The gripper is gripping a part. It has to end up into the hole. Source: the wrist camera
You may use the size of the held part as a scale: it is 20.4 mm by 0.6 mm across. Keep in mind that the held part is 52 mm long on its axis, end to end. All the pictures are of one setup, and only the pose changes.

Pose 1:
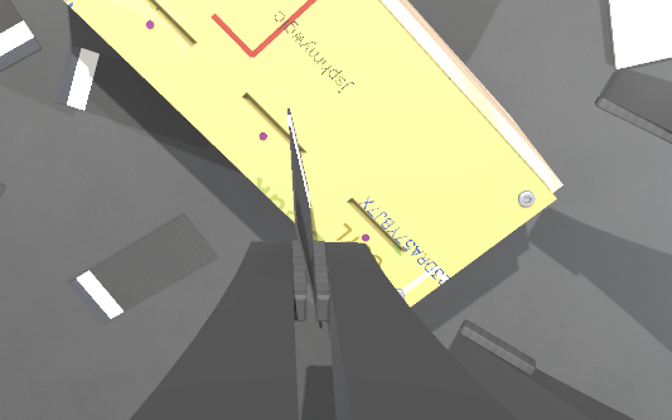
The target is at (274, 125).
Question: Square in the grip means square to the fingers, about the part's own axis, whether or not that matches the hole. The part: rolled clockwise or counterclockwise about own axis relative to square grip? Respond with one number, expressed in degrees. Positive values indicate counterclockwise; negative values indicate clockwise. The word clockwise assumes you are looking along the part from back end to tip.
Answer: 13
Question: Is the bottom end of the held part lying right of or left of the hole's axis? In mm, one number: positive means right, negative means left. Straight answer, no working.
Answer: 6
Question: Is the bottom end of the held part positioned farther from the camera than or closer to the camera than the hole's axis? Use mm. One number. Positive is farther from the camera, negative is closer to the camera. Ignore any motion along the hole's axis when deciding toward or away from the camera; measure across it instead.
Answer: 0
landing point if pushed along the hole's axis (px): (297, 124)
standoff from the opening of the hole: 15 mm

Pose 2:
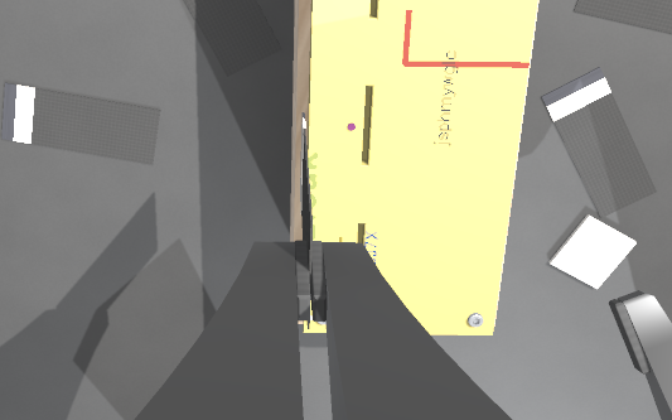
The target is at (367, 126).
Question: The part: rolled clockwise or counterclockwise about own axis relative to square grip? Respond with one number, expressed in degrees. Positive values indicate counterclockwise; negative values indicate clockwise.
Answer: 0
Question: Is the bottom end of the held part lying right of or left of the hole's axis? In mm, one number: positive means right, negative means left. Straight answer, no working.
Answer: -16
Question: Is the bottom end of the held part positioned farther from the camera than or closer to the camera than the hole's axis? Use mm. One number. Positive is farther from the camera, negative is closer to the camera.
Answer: -5
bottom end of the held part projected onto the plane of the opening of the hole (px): (300, 121)
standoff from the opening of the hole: 21 mm
